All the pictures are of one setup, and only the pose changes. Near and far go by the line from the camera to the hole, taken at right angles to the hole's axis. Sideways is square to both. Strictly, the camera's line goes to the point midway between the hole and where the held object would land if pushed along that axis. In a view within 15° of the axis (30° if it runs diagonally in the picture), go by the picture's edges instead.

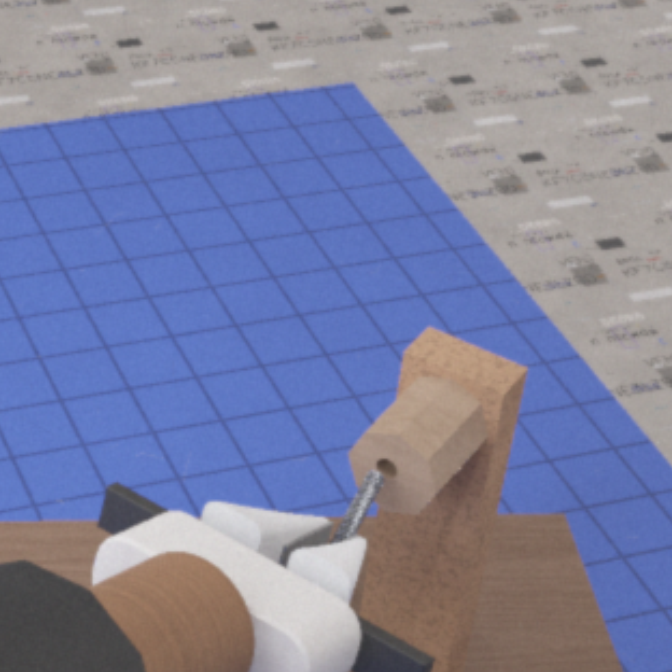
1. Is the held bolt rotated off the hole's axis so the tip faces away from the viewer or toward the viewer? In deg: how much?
15.9° toward
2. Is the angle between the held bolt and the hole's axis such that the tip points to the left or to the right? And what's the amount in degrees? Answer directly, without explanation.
13.2° left
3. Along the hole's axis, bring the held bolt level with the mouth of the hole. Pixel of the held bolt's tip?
(387, 464)
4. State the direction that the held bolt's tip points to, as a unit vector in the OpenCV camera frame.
[0.47, -0.75, 0.46]

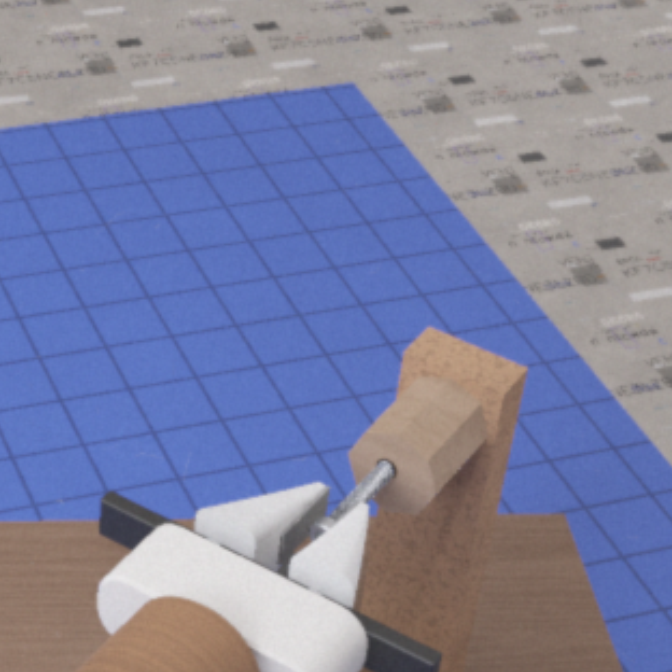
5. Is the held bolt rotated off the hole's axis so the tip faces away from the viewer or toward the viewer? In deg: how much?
0.0°
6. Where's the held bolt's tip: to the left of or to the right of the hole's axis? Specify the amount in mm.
0.0 mm
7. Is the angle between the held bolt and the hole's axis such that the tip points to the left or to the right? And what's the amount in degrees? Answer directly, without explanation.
0.0°
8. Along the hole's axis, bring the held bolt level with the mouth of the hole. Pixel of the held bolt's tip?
(386, 468)
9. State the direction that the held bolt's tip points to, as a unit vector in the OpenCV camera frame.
[0.57, -0.48, 0.67]

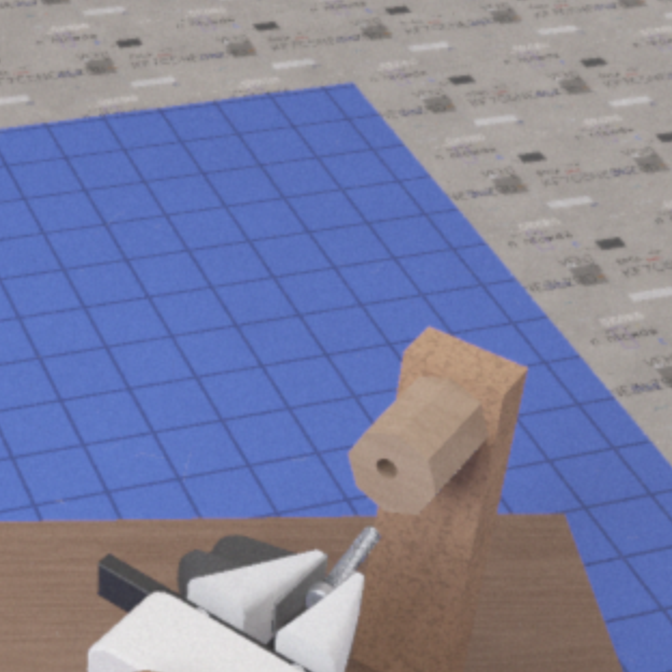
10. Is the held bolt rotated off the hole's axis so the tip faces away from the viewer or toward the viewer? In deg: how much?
5.2° away
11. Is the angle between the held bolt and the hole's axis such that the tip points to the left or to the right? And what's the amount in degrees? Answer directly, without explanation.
3.0° left
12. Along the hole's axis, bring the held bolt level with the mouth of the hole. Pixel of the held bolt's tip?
(382, 522)
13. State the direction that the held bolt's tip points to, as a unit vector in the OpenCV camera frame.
[0.49, -0.46, 0.74]

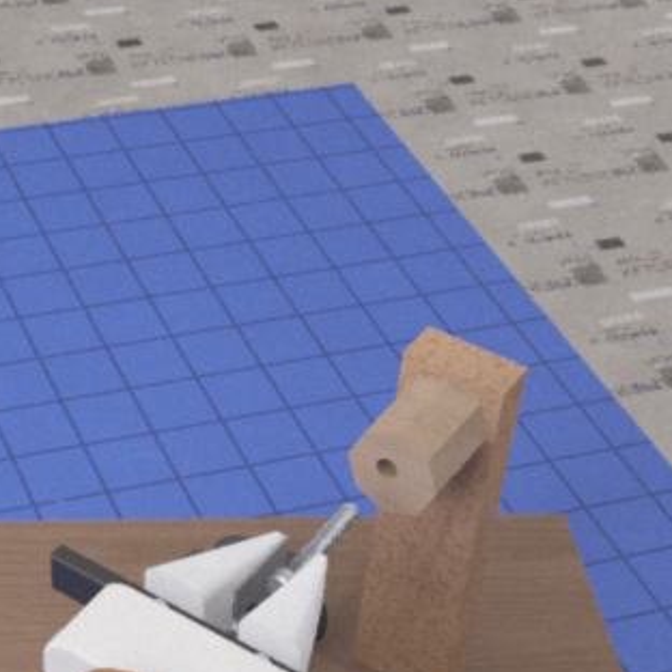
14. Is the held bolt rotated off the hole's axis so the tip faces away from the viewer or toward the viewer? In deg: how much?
4.6° toward
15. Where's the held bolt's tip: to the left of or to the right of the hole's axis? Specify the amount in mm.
1.0 mm right
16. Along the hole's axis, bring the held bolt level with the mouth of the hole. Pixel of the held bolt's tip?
(391, 468)
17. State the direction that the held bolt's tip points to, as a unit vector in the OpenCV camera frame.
[0.59, -0.53, 0.61]

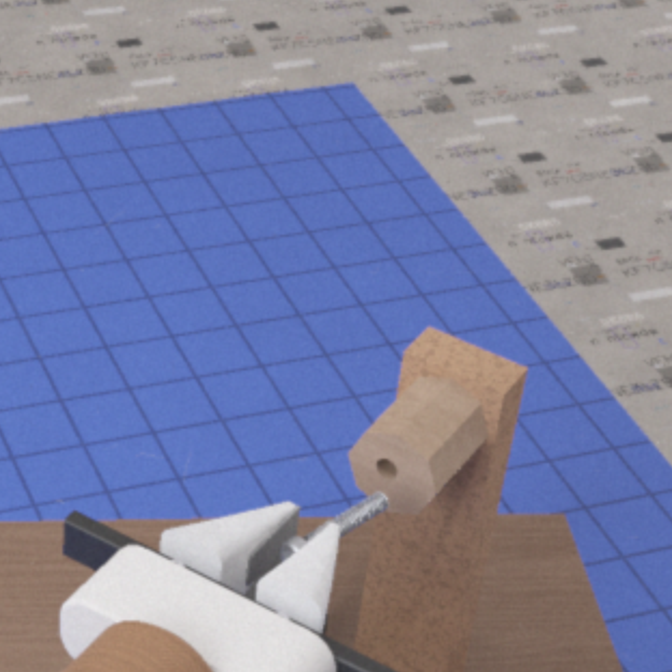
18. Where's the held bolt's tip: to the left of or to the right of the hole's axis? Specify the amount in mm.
5.5 mm right
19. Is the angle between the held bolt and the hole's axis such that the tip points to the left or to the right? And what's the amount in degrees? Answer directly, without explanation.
11.7° right
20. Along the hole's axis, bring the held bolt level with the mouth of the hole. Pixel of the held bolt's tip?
(412, 467)
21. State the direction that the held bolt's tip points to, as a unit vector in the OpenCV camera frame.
[0.73, -0.38, 0.57]

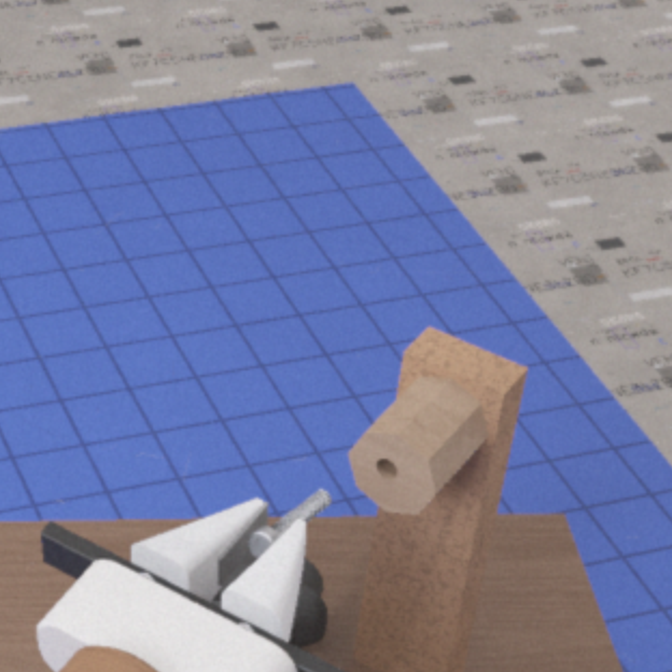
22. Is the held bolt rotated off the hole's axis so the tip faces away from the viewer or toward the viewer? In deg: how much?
10.4° away
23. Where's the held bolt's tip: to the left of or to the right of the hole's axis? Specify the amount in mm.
7.8 mm left
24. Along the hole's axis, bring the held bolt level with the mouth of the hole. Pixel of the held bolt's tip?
(337, 484)
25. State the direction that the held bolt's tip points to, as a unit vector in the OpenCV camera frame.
[0.54, -0.32, 0.78]
